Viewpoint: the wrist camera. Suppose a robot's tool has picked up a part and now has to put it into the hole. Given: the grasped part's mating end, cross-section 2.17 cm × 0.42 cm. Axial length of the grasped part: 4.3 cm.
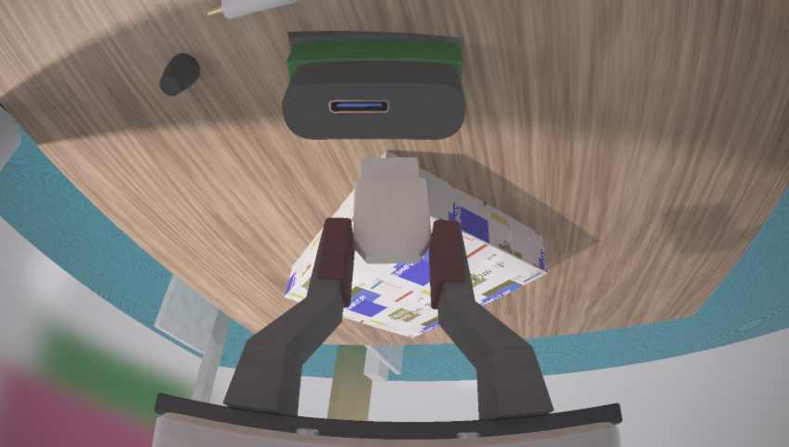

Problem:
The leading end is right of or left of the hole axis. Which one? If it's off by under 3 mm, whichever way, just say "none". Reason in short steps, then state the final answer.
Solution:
Leading end at x=389, y=160, hole at x=359, y=106
Gap along the axis ≈ 16.1 mm
Pushed straight in, it lands at x=389, y=134
Its miss has a component of 32.0 px right
Scale that way ≈ 2.48 px/mm
Offset = 32.0 / 2.48 = 12.9 mm
Answer: right

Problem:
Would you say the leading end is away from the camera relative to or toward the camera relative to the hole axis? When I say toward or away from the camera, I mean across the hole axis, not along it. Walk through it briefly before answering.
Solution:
Leading end at x=389, y=160, hole at x=359, y=106
Gap along the axis ≈ 16.1 mm
Pushed straight in, it lands at x=389, y=134
Its miss has a component of 26.5 px away from the camera
Scale that way ≈ 1.95 px/mm
Offset = 26.5 / 1.95 = 13.6 mm
Answer: away

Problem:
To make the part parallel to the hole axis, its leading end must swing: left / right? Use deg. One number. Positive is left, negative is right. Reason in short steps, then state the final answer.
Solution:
Leading end at x=389, y=160
30 mm back along its center line: x=391, y=225
If it were straight, that would be at x=389, y=223
The difference has a component of 2.9 px right
At about 2.98 px/mm, that's 2.9 / 2.98 = 1.0 mm
Its tail end leans asin(1.0 / 30) = 2° that way, so its leading end points left
Answer: -2

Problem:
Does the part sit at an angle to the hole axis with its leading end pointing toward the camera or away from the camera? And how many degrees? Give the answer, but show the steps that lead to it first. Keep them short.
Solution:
Leading end at x=389, y=160
30 mm back along its center line: x=391, y=225
If it were straight, that would be at x=389, y=223
The difference has a component of 2.5 px away from the camera
At about 1.79 px/mm, that's 2.5 / 1.79 = 1.4 mm
Its tail end leans asin(1.4 / 30) = 3° that way, so its leading end points toward the camera
Answer: 3 degrees toward

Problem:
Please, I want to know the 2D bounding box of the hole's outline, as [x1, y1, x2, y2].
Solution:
[330, 101, 387, 111]

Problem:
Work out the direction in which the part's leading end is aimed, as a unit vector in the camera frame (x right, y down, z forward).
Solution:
[-0.03, -0.83, 0.56]

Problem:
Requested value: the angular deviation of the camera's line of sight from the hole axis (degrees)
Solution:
35

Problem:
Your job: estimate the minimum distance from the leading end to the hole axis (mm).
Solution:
18.7
